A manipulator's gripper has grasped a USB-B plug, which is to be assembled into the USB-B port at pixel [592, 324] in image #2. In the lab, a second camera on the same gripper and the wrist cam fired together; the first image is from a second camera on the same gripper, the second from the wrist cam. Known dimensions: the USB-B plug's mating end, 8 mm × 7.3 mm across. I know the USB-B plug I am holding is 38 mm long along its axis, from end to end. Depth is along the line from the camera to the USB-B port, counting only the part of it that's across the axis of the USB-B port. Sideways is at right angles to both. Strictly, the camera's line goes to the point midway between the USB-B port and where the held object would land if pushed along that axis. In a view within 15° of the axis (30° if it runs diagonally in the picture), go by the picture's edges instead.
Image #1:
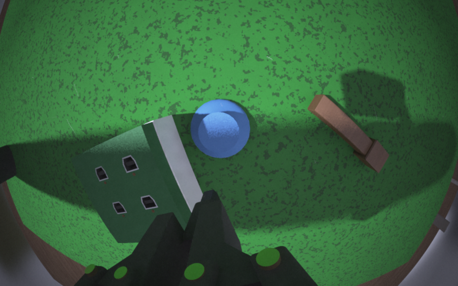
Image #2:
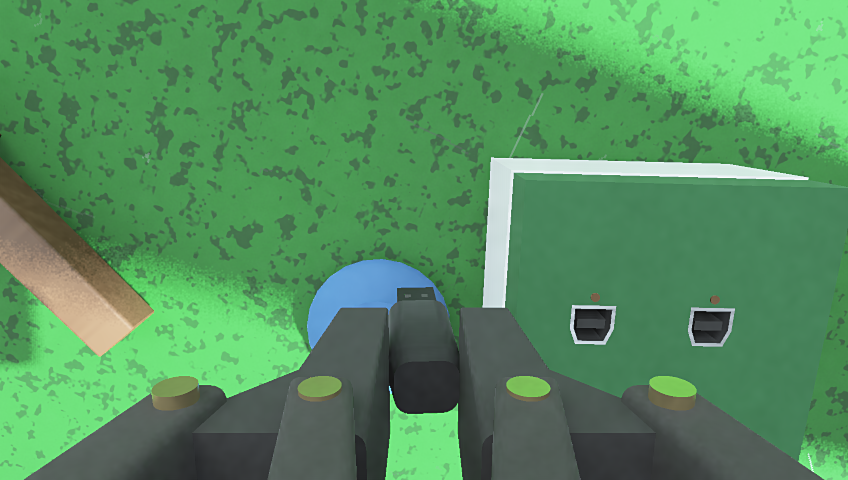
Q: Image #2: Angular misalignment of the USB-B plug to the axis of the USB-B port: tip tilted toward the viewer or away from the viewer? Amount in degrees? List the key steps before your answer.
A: If it were straight, the USB-B plug would be seen about 20° from end-on
It's seen about 20° from end-on
Its back end leans 20 - 20 = 0°
So: 0 degrees
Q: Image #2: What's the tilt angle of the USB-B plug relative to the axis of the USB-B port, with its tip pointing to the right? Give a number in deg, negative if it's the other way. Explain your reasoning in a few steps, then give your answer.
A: Tip at [415, 302]
30 mm back along its center line: [423, 363]
If it were straight, that would be at [415, 363]
The difference has a component of 7.3 px to the right
At about 5.87 px/mm, that's 7.3 / 5.87 = 1.2 mm
Its back end leans asin(1.2 / 30) = 2° that way, so its tip points to the left
So: -2
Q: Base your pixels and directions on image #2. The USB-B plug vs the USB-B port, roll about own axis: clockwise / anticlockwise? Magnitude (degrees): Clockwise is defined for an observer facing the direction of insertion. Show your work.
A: Across its tip, its midline runs from [396, 303] to [432, 302]
Matched to the USB-B port, that would run from [396, 302] to [432, 302]
So it's rolled about 2° anticlockwise
So: 2 degrees anticlockwise
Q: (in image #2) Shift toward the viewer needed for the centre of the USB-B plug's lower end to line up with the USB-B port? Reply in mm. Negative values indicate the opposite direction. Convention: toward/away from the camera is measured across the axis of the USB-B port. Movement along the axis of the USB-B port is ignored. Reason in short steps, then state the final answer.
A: Image #2: tip at [415, 302], USB-B port at [592, 324]
Image #1: tip at [211, 195], USB-B port at [148, 202]
Let g be the gap along the axis, d the offset away from image #2's camera, and s the offset to the right in image #2
s ≈ -34.1 mm
In image #2 it looks -26.5 mm out along the axis: 0.47 g + 0.85 d + 0.24 s = -26.5
In image #1 it looks -23.2 mm out along the axis: 0.68 g - 0.07 d + 0.73 s = -23.2
Solving: g = 0.3 mm, d = -21.7 mm
So: -21.7
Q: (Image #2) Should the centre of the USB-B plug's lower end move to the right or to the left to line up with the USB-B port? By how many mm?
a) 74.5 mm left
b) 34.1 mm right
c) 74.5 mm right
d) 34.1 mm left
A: b
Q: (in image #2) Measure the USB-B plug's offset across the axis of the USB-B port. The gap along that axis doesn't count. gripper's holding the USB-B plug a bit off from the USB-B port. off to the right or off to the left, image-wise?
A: to the left
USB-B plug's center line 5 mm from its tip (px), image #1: [209, 200]
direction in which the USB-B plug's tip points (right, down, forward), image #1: [0.06, -0.26, 0.96]
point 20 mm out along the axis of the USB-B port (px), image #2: [625, 365]
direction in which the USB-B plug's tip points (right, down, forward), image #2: [-0.06, -0.23, 0.97]
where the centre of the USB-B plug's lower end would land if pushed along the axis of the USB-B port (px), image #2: [415, 302]
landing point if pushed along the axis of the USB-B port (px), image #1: [211, 195]
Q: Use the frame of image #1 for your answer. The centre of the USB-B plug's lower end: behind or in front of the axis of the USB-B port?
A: in front
